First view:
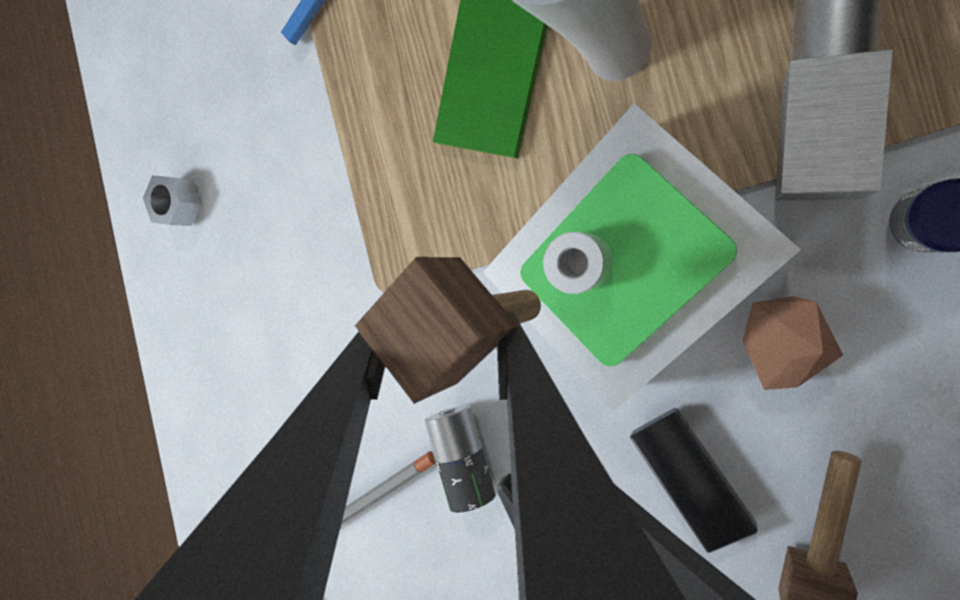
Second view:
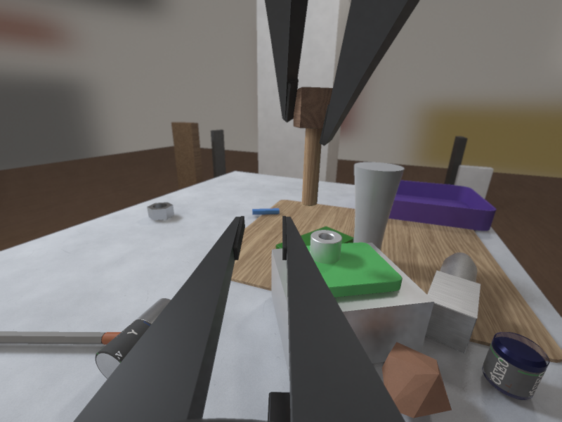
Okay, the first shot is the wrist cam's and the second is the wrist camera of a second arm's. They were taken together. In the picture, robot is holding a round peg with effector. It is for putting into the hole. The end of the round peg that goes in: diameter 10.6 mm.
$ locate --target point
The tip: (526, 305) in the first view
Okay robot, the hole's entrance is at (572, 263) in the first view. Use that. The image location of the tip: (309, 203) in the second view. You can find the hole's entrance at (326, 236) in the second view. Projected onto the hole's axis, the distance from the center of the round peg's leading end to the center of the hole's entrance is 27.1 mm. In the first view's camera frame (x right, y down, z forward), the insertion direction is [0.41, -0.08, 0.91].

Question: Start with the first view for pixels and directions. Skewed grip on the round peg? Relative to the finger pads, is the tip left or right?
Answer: Right
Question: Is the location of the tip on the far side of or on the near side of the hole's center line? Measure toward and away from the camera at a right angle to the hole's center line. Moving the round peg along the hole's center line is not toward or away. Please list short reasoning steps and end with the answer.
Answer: The first view: tip at (526, 305), hole at (572, 263)
The second view: tip at (309, 203), hole at (326, 236)
Let g be the gap along the axis, d the offset away from the first view's camera, and s the offset downward in the first view
s ≈ 11.6 mm
In the first view it looks 16.0 mm out along the axis: 0.25 g + 0.96 d - 0.11 s = 16.0
In the second view it looks 20.8 mm out along the axis: 0.9 g + 0.1 d - 0.41 s = 20.8
Solving: g = 27.2 mm, d = 10.9 mm
Answer: Far side
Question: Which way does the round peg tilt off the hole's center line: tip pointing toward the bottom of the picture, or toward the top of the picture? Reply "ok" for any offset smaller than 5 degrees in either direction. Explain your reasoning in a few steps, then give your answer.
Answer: Tip at (526, 305)
50 mm back along its center line: (459, 321)
If it were straight, that would be at (459, 323)
The difference has a component of 2.3 px toward the top of the picture
At about 4.02 px/mm, that's 2.3 / 4.02 = 0.6 mm
Its back end leans asin(0.6 / 50) = 1° that way, so its tip points toward the bottom of the picture
Answer: ok
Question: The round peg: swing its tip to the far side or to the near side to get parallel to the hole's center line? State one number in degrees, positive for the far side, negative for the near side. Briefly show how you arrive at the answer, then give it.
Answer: If it were straight, the round peg would be seen about 20° from end-on
It's seen about 20° from end-on
Its back end leans 20 - 20 = 0°
Answer: 0
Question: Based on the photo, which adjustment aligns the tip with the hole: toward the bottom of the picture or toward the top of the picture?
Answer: Up
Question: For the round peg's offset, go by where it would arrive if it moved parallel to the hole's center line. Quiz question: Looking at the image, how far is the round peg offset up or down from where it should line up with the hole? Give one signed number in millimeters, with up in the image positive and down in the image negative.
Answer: -11.6 mm
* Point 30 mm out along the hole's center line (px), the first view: (548, 264)
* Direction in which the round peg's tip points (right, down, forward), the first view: [0.41, -0.07, 0.91]
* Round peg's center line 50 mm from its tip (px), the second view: (314, 127)
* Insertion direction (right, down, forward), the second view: [-0.02, 0.94, 0.35]
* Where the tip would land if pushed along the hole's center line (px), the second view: (307, 239)
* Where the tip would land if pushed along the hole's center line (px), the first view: (550, 298)
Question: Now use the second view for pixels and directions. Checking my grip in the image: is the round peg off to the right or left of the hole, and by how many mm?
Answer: Left, 13.6 mm
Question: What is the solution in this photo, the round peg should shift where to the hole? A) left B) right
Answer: B
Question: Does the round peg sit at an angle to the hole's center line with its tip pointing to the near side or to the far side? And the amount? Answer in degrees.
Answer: Near side, 1 degree
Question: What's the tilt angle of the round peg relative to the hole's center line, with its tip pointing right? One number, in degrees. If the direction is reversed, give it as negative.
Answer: 0
